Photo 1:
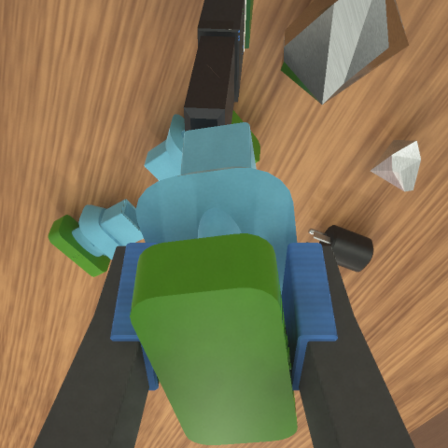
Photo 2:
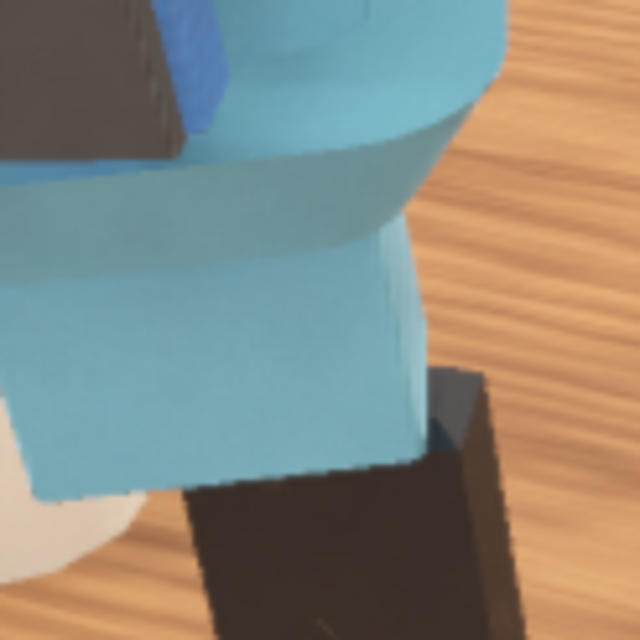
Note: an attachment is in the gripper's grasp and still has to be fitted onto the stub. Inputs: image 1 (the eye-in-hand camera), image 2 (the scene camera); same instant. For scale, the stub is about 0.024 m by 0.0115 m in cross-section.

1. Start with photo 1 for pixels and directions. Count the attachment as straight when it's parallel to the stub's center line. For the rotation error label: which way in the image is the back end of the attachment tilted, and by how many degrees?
Right, 4°
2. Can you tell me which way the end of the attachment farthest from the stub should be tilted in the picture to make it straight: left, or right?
Left
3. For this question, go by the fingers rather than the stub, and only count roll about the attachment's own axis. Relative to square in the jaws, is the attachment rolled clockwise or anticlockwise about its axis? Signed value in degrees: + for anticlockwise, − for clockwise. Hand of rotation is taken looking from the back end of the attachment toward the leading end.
9
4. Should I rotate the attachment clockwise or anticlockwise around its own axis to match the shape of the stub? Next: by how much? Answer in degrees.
9° clockwise
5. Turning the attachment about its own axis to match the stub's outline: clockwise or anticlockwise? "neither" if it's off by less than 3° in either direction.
Clockwise
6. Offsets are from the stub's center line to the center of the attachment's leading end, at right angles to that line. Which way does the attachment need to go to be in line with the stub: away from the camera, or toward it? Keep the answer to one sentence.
It needs to go toward the camera.
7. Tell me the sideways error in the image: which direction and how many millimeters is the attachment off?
Right, 6.8 mm
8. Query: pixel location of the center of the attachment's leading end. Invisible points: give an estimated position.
(225,170)
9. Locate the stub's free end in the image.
(204,149)
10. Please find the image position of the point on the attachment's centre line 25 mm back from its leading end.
(225,229)
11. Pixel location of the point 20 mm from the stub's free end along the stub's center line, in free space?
(197,192)
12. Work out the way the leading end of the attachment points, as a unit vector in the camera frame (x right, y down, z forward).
[0.00, -0.74, 0.68]
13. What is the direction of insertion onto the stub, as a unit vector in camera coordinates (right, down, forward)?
[0.08, -0.73, 0.68]
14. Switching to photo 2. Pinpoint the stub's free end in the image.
(326,393)
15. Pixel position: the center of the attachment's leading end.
(236,412)
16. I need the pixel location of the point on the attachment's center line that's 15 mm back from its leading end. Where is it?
(198,264)
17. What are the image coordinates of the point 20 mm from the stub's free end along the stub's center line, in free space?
(285,186)
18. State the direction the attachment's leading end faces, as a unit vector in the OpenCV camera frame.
[0.07, 0.78, 0.62]
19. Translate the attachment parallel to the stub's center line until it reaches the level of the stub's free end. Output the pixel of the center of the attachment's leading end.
(241,436)
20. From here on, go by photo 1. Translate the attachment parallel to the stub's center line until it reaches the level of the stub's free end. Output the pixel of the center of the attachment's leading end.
(225,166)
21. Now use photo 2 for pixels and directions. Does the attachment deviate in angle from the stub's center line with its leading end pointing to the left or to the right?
Right
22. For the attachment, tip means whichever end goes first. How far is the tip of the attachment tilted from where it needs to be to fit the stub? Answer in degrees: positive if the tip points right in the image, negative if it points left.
+2°
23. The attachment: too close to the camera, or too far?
Too close
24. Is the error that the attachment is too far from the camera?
No
